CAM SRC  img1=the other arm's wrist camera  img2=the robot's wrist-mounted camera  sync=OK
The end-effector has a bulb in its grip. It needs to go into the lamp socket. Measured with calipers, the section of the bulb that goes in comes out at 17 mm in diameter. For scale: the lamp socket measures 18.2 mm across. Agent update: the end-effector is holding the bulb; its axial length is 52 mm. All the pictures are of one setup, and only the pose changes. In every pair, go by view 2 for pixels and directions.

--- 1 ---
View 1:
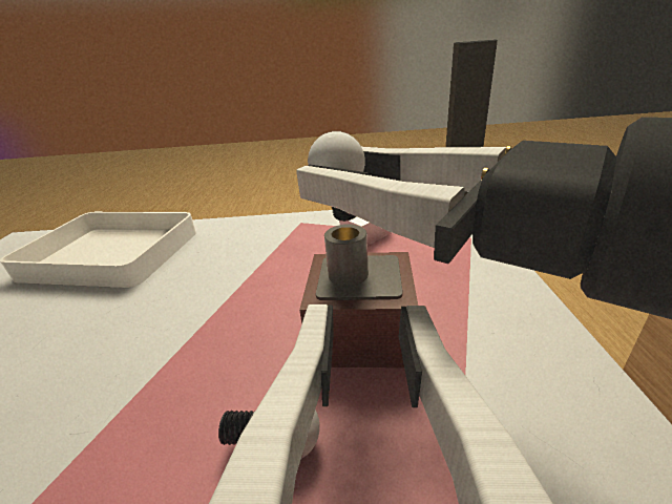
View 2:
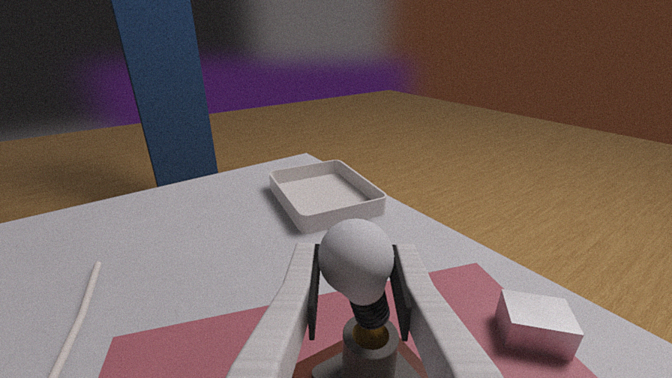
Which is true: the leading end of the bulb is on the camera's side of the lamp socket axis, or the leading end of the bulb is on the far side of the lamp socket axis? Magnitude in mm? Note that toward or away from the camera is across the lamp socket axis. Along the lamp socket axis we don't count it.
Camera's side, 2.0 mm
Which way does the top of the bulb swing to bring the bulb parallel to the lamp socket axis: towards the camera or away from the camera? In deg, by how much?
Away, 5.6 degrees
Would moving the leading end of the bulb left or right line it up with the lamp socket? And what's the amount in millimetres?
Left, 0.4 mm
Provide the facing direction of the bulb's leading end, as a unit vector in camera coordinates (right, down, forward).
[0.25, 0.85, 0.47]

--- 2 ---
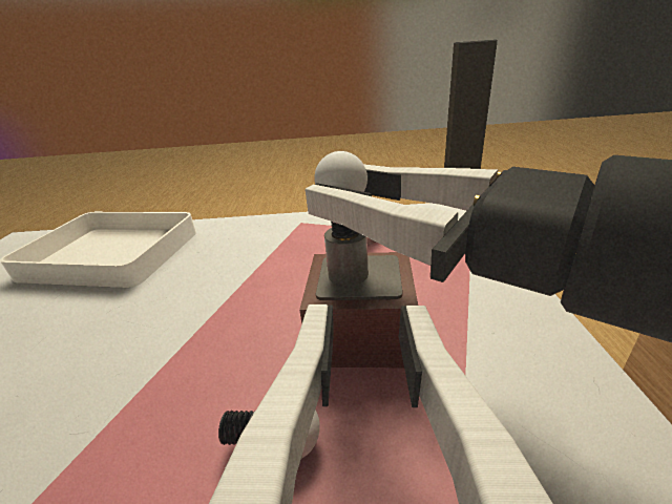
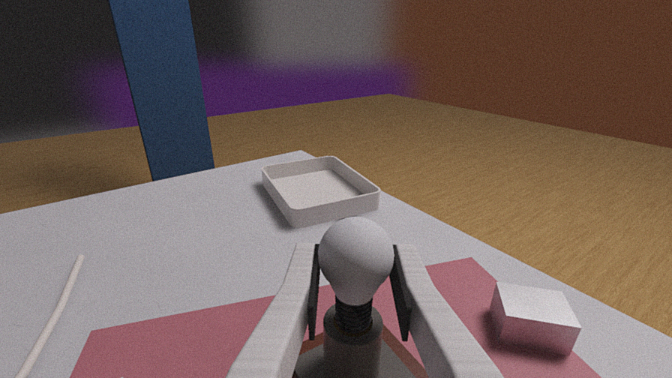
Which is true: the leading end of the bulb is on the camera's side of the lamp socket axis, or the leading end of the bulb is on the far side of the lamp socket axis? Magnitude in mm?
Far side, 0.4 mm
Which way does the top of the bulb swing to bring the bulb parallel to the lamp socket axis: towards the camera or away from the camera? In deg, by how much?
0.0 degrees
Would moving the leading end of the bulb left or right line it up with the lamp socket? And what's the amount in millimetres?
0.0 mm
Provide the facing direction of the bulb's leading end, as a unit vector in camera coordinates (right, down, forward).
[-0.01, 0.91, 0.42]

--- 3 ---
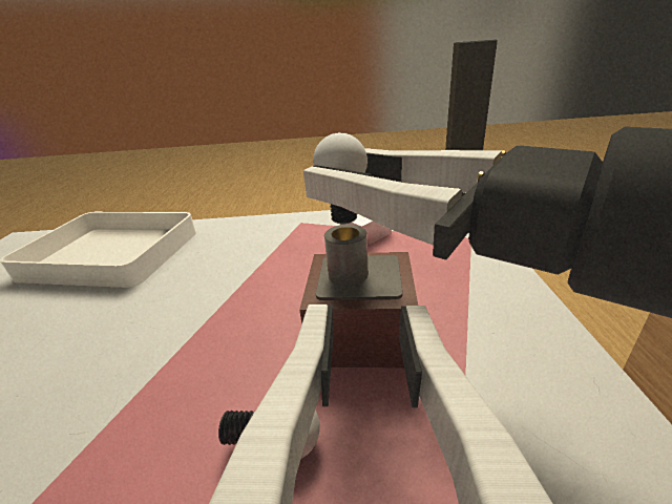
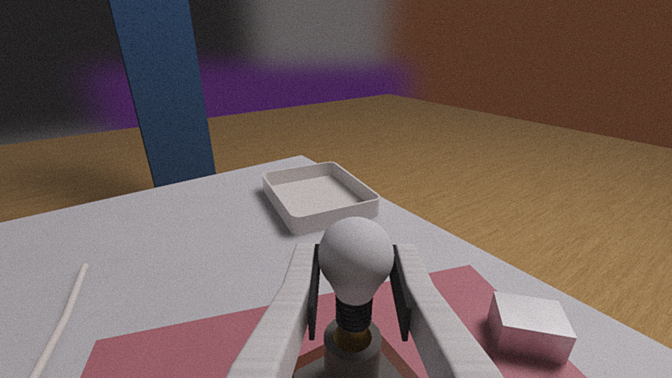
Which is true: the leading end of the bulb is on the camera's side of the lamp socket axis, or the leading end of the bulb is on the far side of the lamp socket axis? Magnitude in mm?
0.0 mm
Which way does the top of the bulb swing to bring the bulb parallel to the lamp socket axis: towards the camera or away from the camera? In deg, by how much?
0.0 degrees
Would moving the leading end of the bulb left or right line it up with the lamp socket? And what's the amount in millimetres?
Left, 0.1 mm
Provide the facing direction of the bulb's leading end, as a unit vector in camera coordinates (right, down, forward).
[0.00, 0.91, 0.42]
